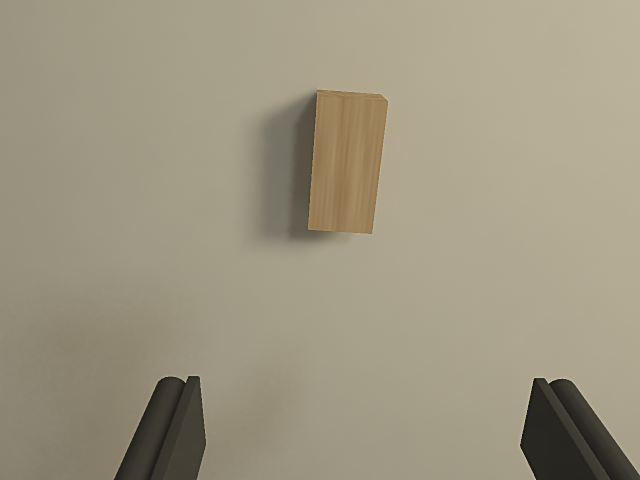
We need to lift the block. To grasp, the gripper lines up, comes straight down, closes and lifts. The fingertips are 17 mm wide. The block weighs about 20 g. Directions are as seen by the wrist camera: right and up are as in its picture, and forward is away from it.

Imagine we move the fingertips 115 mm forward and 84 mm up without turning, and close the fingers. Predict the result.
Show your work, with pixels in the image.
Open fingertips: (265, 116) and (413, 118)
Their height above the table: 6 mm
Way in: clear.
The fingers overlap it by 18 mm from their tips.
Width at the pads: 26 mm
Once gripped, the pads press on it head-on.
Weight: about 20 g
Center of mass: (344, 161), 18 mm horizontally from the middle of where it's gripped
The pads can hold that.
Answer: It's held firmly, and lifts cleanly.

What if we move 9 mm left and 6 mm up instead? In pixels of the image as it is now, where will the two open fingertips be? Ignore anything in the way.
(157, 377) and (479, 379)

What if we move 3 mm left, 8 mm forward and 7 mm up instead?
(196, 364) and (495, 366)

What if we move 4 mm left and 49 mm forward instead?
(226, 353) and (442, 355)
